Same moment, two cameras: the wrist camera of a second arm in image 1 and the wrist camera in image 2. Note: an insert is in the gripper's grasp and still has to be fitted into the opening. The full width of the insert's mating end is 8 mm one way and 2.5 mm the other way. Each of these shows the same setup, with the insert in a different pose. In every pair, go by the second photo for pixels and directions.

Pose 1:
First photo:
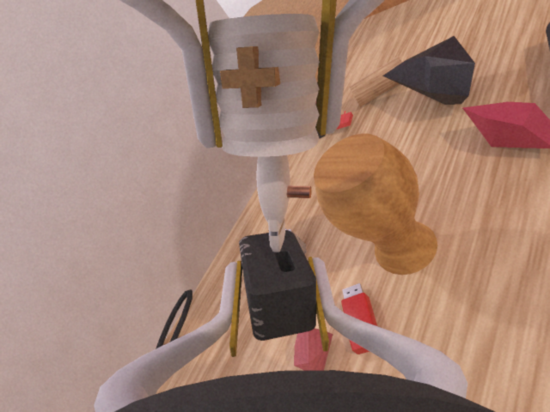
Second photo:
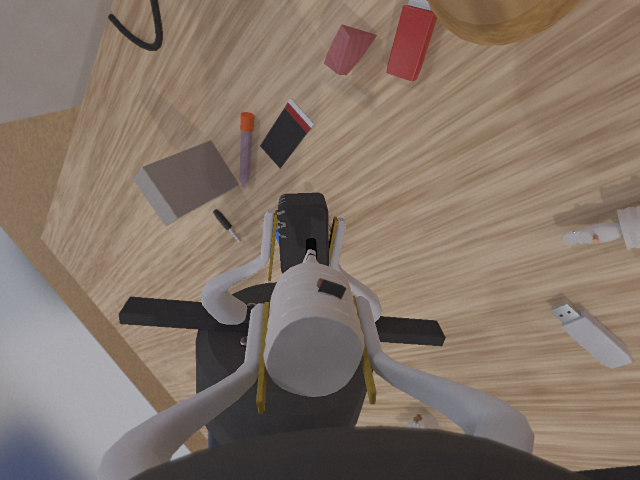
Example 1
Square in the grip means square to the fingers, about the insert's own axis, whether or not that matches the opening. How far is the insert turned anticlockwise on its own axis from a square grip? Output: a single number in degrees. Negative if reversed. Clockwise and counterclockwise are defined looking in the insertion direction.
-25
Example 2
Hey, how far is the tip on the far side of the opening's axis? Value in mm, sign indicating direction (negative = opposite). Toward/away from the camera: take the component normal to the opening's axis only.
0
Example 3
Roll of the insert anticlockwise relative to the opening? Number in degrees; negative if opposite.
-24
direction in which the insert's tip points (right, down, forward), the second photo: [-0.06, -0.37, 0.93]
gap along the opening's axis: 5 mm

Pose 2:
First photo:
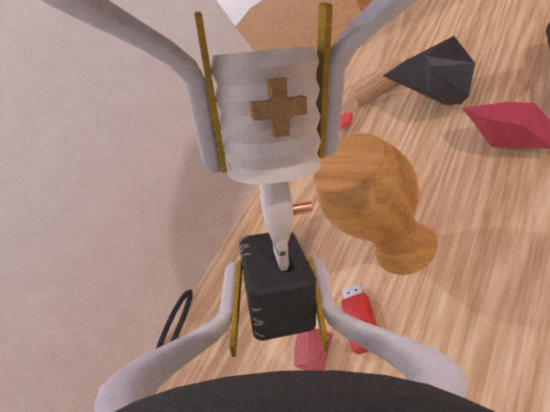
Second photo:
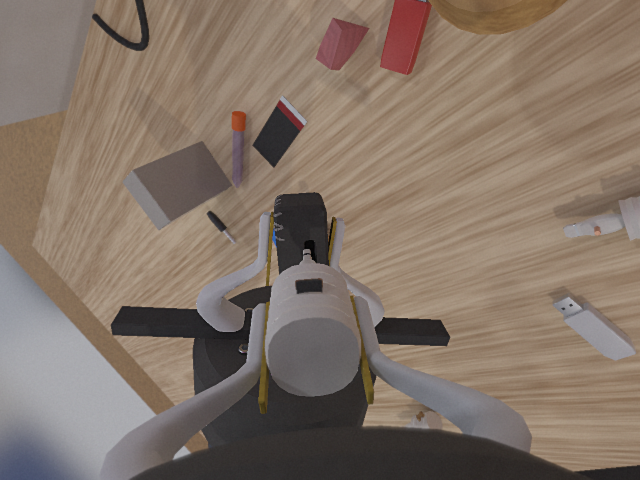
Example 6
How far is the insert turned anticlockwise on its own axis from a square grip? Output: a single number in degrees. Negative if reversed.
0
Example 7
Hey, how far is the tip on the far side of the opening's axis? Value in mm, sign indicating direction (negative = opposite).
1
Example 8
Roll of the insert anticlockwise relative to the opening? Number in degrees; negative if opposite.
0
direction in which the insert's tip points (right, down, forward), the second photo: [-0.06, -0.37, 0.93]
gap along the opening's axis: 0 mm

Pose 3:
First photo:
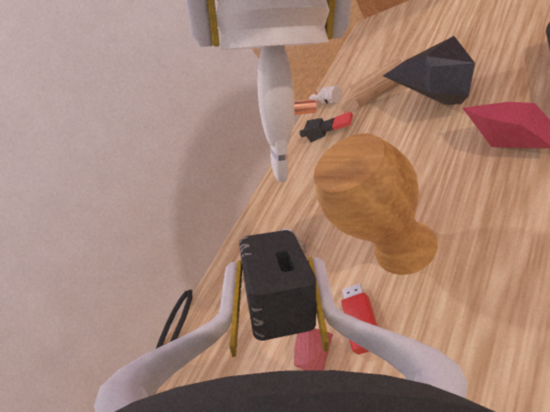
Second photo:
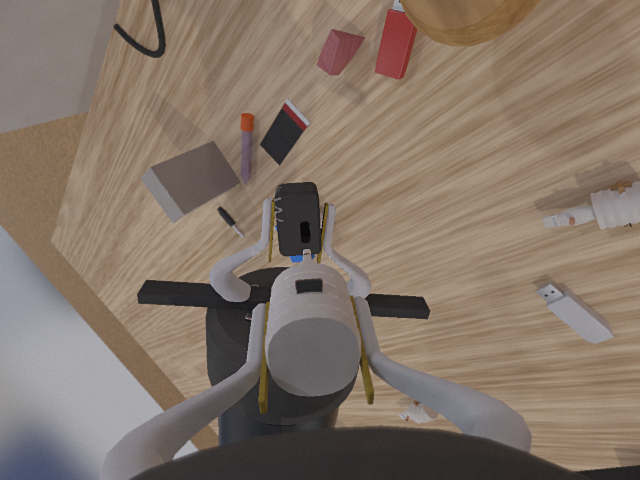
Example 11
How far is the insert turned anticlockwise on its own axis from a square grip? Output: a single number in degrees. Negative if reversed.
0
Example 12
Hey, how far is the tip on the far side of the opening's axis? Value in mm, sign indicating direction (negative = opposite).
0
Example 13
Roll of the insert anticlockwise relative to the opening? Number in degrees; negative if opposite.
0
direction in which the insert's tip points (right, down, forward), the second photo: [-0.06, -0.37, 0.93]
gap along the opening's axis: 23 mm

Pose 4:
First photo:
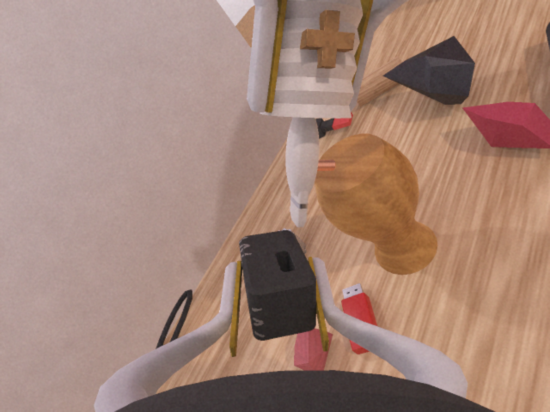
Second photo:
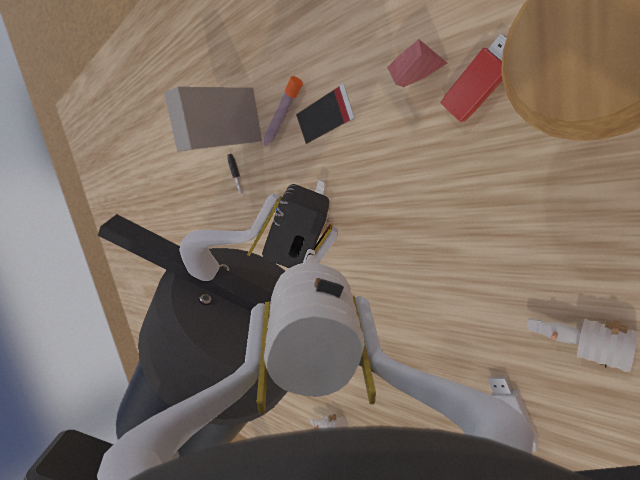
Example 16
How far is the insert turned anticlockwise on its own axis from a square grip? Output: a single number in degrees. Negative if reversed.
-22
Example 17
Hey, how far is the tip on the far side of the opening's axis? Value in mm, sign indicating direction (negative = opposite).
-2
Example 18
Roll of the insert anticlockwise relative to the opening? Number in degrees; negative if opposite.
1
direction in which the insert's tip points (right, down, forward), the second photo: [-0.06, -0.37, 0.93]
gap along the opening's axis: 9 mm

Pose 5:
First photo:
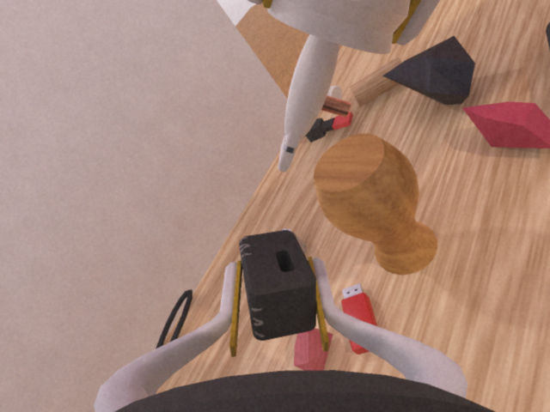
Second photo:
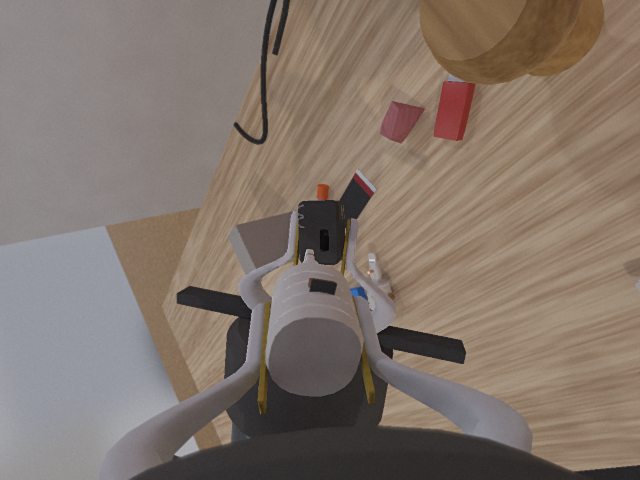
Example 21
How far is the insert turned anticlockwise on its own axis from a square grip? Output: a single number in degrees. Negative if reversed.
-15
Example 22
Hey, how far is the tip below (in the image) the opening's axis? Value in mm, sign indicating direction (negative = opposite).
3
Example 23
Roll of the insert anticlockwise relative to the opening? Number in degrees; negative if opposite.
-15
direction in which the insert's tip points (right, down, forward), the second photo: [-0.06, -0.37, 0.93]
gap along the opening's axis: 27 mm

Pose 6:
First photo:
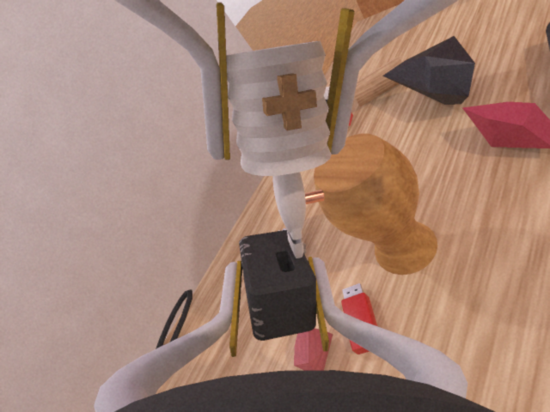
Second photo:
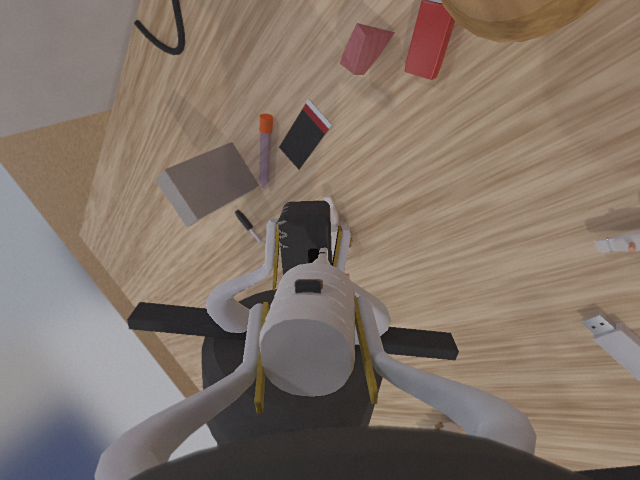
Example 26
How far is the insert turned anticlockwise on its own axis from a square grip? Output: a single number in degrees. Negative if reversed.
0
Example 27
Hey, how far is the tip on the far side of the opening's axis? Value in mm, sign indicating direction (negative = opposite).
-2
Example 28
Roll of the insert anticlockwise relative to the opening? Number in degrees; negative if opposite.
0
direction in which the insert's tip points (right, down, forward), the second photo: [0.09, -0.39, 0.92]
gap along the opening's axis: 1 mm
